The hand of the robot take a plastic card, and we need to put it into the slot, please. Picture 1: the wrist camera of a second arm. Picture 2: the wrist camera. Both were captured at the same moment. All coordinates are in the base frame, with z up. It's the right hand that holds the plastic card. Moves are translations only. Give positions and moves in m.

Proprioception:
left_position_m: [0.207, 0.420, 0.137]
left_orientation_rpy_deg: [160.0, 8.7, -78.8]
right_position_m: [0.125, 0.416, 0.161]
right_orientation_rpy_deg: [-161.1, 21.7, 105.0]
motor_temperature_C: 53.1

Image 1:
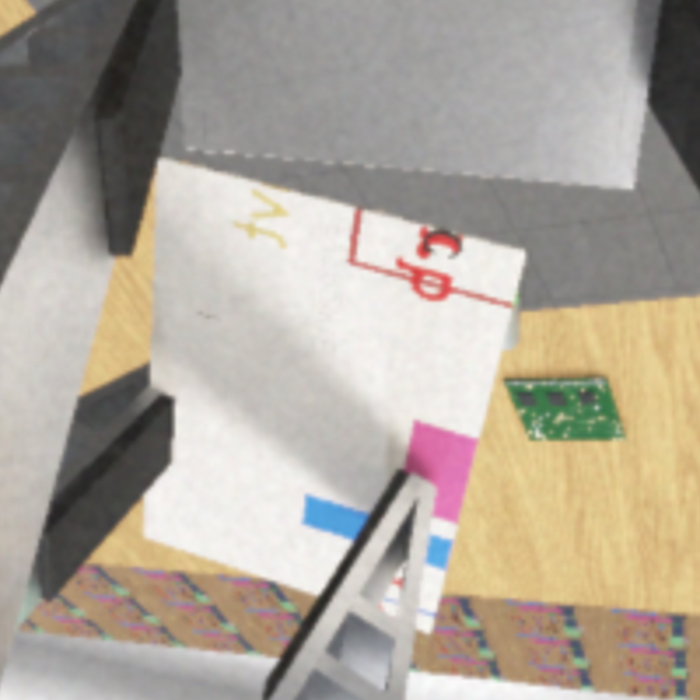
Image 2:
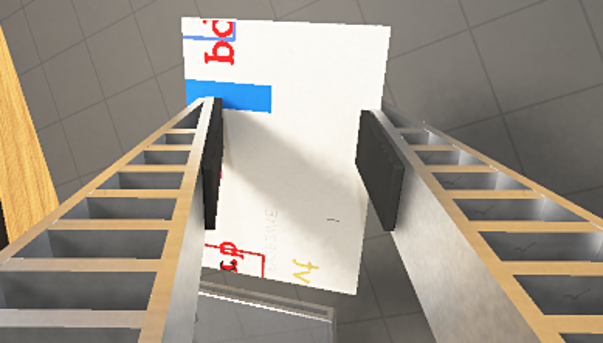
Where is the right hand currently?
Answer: [0.125, 0.416, 0.161]
